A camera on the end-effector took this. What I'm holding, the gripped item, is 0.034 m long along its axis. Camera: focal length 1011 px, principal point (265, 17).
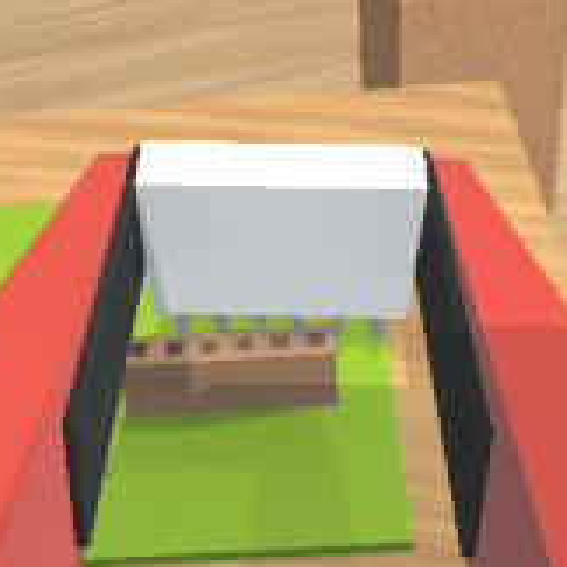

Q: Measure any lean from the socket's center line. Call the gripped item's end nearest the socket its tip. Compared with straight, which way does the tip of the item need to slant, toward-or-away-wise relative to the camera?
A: Toward the camera
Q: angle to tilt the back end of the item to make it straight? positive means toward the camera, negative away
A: -11°
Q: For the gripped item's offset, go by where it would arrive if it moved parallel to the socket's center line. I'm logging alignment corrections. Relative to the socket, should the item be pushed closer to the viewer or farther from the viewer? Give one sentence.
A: It should be pushed farther from the viewer.
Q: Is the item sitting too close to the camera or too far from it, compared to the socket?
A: Too close
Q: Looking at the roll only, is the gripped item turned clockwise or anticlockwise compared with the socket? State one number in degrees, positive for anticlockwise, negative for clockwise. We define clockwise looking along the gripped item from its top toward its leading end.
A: -2
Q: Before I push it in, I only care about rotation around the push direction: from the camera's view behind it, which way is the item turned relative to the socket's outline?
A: Clockwise
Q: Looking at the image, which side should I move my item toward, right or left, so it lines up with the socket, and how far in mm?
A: Left, 7.4 mm
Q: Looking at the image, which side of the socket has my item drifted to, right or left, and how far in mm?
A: Right, 7.4 mm
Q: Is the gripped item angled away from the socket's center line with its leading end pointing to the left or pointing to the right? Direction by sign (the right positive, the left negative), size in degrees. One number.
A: -3
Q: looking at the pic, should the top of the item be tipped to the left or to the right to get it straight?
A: left
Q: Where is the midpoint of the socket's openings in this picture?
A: (226, 343)
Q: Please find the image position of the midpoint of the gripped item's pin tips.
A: (278, 330)
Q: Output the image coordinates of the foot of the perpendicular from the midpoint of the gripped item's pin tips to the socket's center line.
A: (219, 297)
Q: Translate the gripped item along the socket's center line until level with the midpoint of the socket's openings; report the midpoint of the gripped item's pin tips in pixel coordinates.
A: (283, 377)
